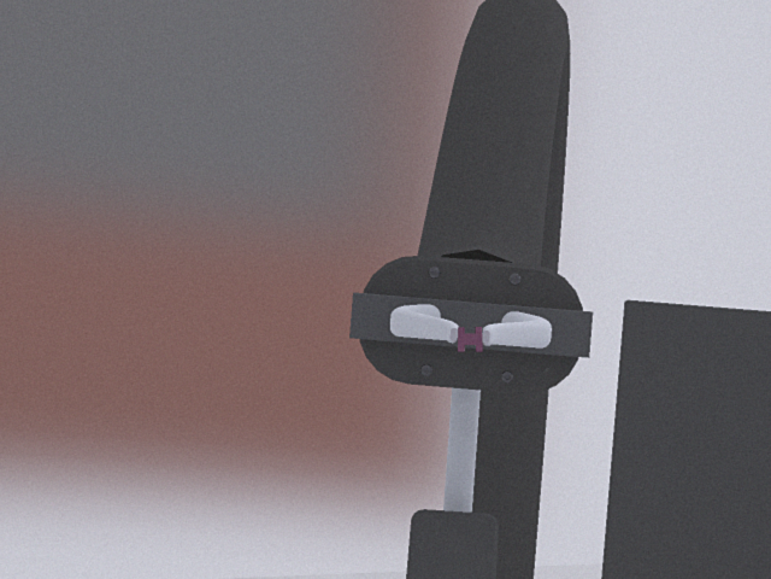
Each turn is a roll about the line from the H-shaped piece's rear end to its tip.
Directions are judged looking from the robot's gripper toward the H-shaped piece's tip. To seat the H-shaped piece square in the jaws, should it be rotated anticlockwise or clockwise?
Anticlockwise
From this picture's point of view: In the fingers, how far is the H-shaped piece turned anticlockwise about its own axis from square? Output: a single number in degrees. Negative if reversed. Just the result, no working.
6
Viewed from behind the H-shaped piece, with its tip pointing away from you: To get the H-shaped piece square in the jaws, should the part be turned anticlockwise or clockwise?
Anticlockwise
